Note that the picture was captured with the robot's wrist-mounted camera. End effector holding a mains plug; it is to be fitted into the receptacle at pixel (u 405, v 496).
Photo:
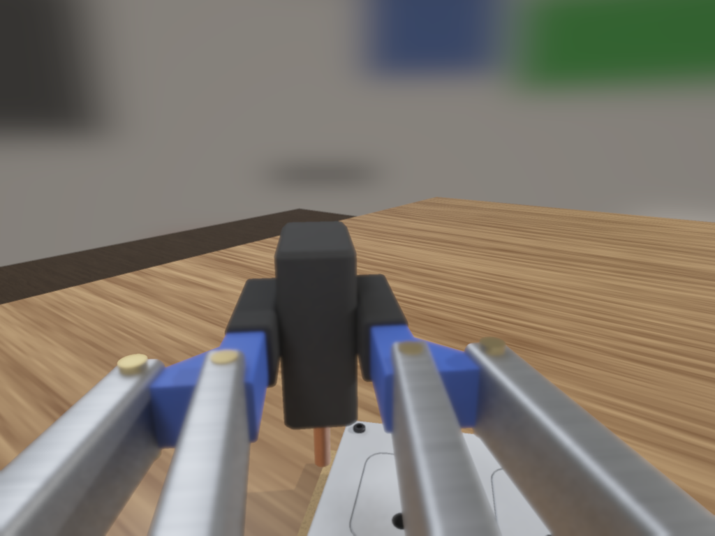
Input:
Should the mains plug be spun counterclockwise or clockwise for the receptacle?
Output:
Clockwise

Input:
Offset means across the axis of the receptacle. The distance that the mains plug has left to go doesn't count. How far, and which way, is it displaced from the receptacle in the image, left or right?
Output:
25 mm left

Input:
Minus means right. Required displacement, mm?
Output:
-25 mm
